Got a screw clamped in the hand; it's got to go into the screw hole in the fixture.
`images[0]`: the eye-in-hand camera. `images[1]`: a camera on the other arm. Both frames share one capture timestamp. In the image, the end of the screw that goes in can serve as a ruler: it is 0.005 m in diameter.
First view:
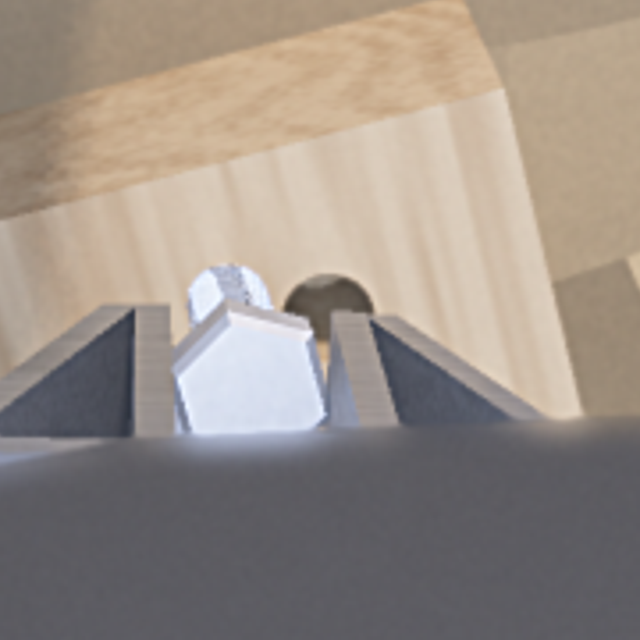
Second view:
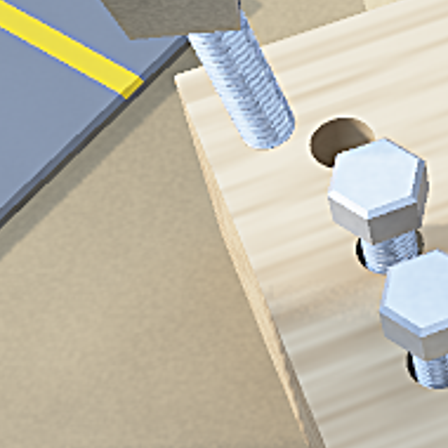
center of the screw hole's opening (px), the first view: (328, 317)
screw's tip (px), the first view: (227, 303)
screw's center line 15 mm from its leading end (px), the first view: (240, 353)
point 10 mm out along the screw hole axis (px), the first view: (338, 373)
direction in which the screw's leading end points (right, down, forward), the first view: [-0.09, -0.20, 0.97]
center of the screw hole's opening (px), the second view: (342, 142)
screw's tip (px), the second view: (269, 128)
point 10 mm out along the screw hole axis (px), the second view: (327, 74)
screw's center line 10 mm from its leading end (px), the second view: (231, 56)
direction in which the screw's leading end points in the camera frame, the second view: [0.16, 0.60, 0.79]
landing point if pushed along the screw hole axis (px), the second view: (289, 208)
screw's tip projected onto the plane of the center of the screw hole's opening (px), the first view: (222, 241)

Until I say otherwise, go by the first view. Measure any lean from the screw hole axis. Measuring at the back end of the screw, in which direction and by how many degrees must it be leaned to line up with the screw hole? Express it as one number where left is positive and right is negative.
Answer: +2°

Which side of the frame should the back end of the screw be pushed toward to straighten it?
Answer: Left

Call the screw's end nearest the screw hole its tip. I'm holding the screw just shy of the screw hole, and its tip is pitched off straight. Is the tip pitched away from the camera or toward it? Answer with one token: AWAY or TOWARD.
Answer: AWAY

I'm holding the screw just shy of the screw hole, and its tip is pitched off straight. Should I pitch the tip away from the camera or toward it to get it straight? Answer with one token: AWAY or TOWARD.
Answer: TOWARD

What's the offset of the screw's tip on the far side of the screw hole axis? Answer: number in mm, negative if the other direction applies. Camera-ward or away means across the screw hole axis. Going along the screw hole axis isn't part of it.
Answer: -6.2
